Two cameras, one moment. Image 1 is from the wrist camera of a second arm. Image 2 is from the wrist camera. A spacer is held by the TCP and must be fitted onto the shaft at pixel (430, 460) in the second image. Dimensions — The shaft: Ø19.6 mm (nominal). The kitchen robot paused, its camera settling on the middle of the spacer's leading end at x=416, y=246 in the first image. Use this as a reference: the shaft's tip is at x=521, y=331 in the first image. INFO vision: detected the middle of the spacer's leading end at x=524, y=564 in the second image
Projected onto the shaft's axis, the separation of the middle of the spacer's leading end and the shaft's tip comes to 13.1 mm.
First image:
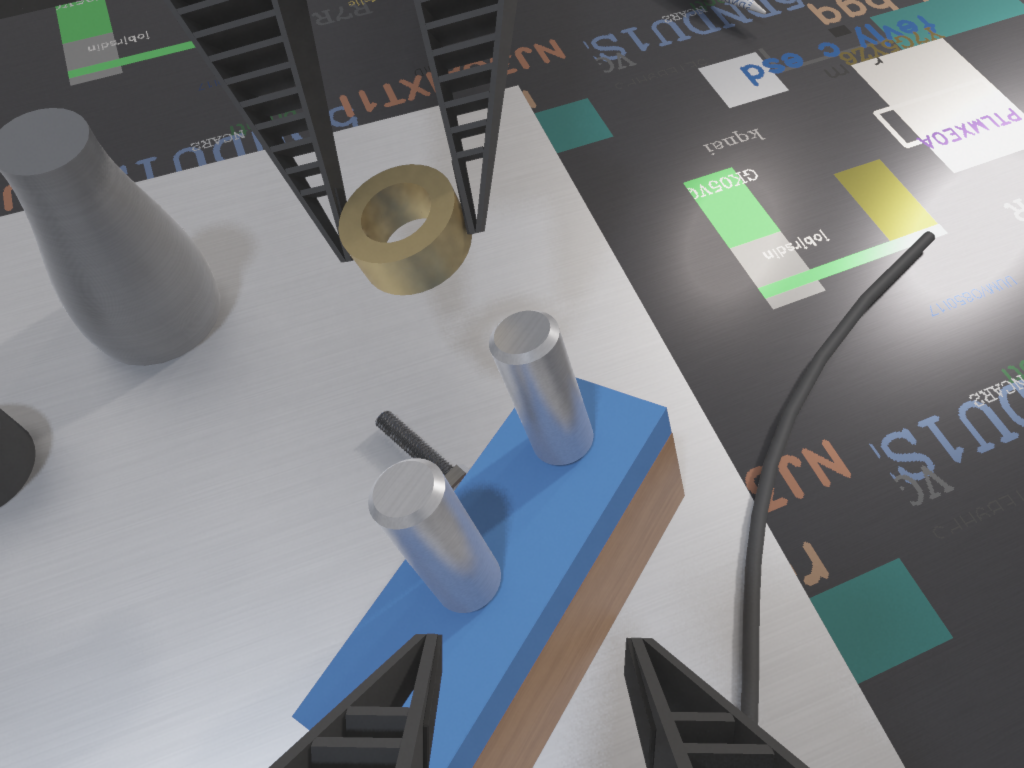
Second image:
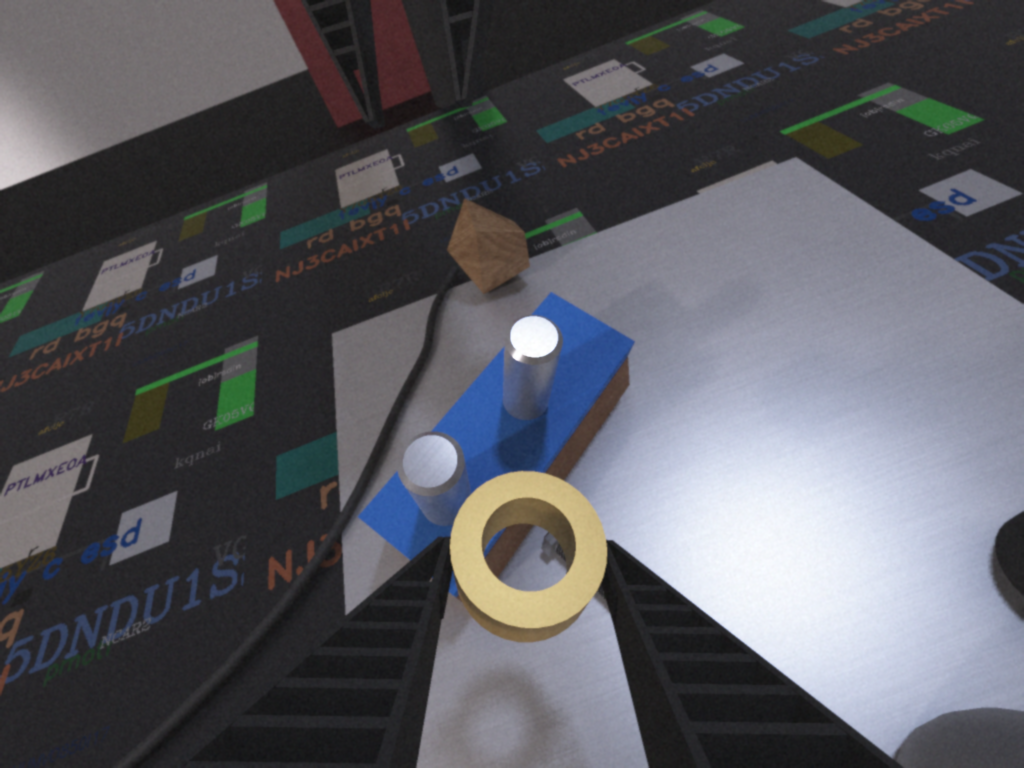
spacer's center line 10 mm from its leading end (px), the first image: x=403, y=224
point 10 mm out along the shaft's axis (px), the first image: x=511, y=305
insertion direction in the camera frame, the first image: [0.27, 0.62, 0.74]
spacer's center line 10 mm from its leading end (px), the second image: x=527, y=550
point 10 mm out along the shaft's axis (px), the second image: x=425, y=449
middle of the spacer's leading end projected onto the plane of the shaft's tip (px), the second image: x=521, y=569
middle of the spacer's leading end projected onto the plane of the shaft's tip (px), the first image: x=432, y=279

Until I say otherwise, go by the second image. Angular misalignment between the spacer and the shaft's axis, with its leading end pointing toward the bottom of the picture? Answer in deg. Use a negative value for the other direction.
+11.7

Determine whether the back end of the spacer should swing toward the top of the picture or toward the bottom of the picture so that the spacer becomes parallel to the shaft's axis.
down

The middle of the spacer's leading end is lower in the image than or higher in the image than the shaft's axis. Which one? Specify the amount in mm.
29 mm lower

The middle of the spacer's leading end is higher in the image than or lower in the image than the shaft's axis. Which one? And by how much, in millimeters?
29 mm lower

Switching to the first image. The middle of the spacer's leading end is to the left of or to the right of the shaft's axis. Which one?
left
